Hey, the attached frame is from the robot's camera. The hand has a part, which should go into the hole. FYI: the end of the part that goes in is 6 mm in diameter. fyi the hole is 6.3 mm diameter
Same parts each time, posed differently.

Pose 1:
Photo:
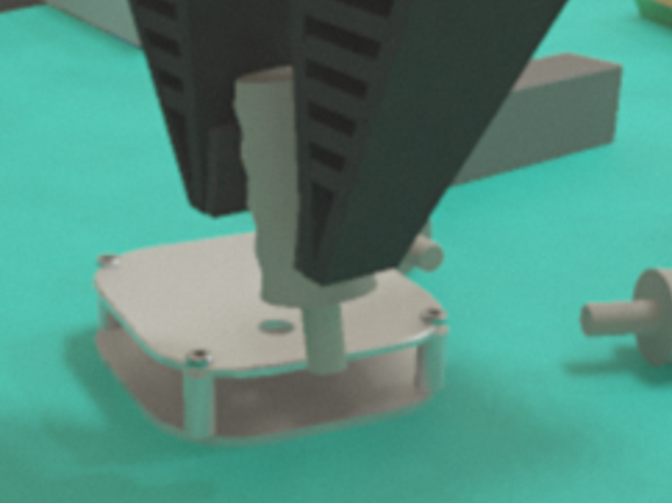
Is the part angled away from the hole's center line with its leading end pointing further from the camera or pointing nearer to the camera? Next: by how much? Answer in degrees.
6.5° nearer
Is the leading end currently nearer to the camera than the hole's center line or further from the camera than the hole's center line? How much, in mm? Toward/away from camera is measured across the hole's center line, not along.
21 mm nearer
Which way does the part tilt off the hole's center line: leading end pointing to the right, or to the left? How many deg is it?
8.3° right
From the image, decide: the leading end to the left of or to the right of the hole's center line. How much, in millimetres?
8 mm right
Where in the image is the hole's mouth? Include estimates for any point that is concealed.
[276, 327]

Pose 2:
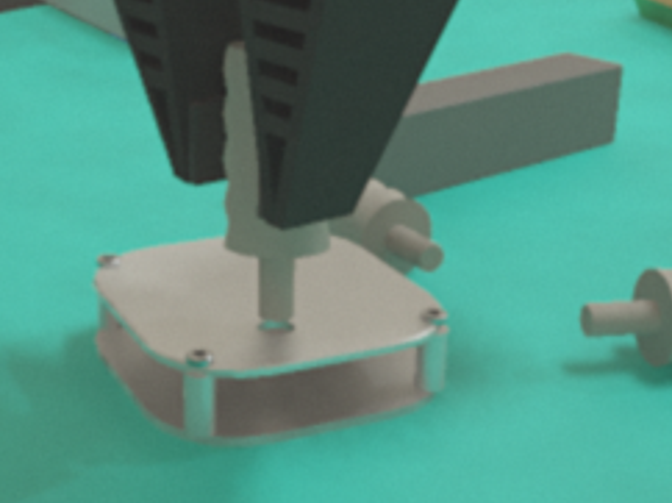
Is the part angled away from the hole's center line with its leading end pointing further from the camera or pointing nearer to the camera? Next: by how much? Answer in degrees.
5.6° nearer
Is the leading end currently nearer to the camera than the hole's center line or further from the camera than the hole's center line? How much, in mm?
0 mm
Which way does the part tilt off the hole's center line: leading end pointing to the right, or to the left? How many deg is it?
0.4° right
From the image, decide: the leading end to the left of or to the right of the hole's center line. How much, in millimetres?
0 mm
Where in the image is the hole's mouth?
[276, 327]

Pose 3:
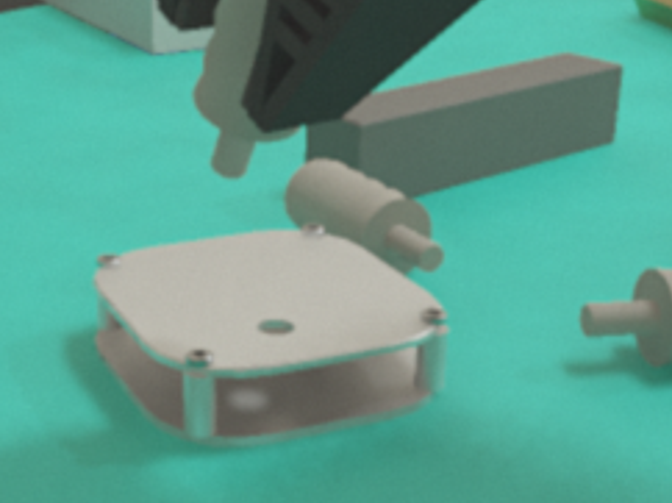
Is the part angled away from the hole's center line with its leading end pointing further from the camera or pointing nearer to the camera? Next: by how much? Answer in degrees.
20.8° further
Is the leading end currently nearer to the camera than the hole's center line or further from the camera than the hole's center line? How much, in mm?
1 mm nearer
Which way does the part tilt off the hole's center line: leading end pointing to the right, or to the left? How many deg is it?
14.5° left
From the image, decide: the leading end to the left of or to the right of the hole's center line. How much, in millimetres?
8 mm left
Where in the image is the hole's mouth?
[276, 327]

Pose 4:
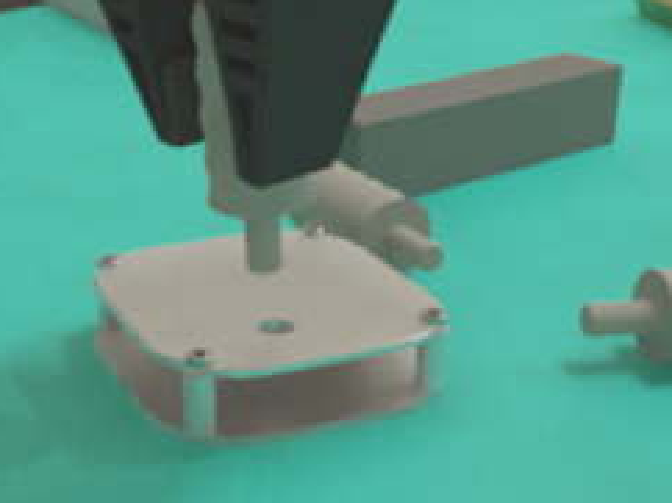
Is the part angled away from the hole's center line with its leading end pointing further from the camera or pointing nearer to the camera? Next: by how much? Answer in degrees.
2.9° further
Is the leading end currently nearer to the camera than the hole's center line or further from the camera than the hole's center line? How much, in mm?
3 mm further
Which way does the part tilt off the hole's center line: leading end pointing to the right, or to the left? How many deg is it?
4.3° right
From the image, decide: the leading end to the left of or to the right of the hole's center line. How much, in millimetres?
2 mm left
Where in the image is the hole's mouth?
[276, 327]
